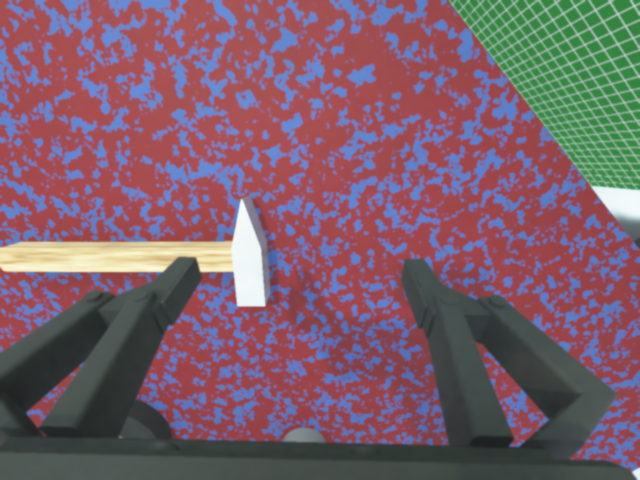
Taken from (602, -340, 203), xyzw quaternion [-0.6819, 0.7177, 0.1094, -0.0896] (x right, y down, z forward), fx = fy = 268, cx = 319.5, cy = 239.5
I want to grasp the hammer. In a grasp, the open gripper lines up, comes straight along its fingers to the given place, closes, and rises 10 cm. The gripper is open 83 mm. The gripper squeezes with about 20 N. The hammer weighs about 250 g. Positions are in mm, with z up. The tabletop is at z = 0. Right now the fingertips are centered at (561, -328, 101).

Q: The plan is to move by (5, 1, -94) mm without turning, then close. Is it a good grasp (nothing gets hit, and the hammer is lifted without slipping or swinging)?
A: No

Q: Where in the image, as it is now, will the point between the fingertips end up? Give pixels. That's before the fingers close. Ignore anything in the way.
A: (310, 214)

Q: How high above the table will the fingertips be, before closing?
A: 7 mm
